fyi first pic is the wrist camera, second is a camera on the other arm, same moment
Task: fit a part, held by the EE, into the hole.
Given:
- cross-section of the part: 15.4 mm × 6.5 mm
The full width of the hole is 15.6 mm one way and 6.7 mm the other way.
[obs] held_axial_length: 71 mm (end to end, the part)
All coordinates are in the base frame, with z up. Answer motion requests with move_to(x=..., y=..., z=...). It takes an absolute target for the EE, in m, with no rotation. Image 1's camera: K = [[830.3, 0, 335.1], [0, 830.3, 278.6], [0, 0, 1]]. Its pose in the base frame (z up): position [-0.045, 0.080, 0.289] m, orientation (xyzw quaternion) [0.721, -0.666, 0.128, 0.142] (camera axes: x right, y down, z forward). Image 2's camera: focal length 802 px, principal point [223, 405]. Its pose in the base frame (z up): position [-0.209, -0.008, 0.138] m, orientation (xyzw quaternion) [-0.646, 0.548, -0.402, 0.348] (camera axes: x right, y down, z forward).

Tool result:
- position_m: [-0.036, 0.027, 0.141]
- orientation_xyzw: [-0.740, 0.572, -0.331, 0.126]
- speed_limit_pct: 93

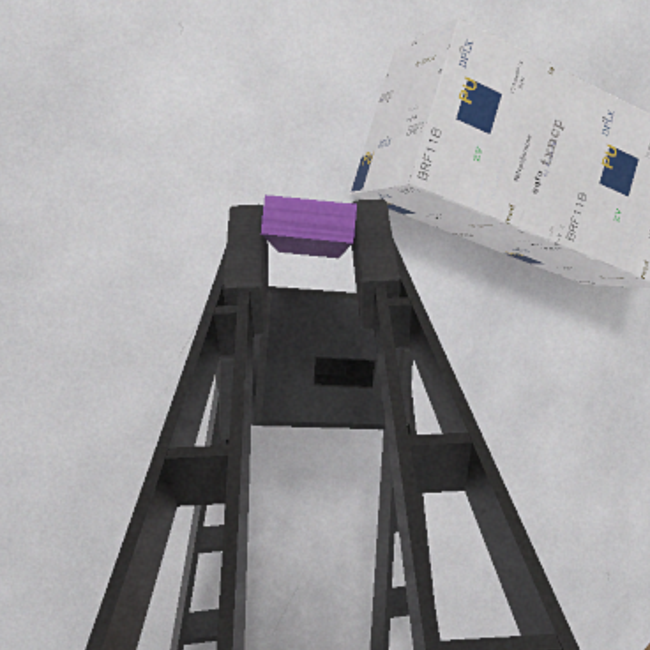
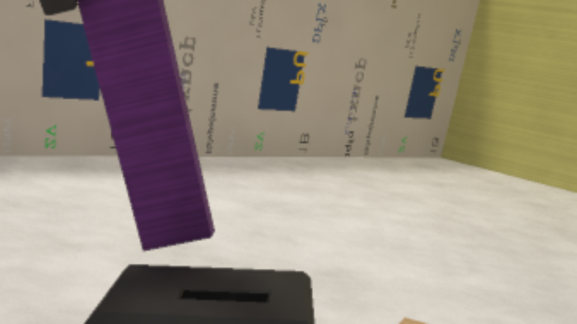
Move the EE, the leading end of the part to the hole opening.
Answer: move_to(x=-0.068, y=0.015, z=0.141)
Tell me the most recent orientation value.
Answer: [-0.740, 0.572, -0.331, 0.126]
